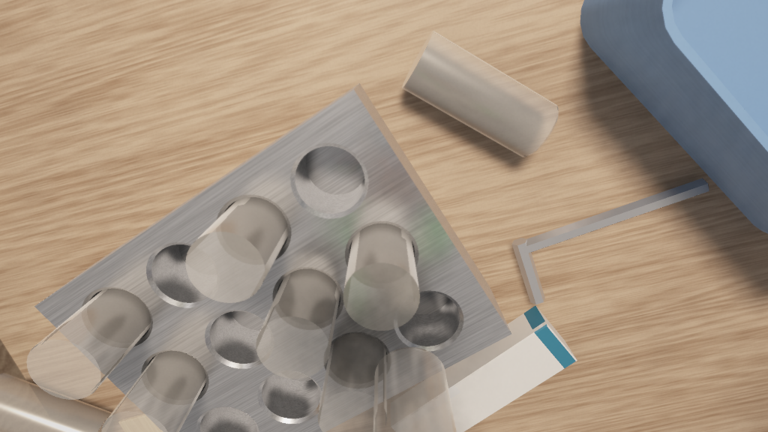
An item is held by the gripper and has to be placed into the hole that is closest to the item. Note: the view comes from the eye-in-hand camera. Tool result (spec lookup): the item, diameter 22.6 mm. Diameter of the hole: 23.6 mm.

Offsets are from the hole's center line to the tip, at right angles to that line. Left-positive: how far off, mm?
8.7 mm
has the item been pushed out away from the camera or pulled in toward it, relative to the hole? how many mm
pushed out away from the camera, 1.1 mm
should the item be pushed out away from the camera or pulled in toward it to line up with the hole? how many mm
pulled in toward the camera, 1.1 mm
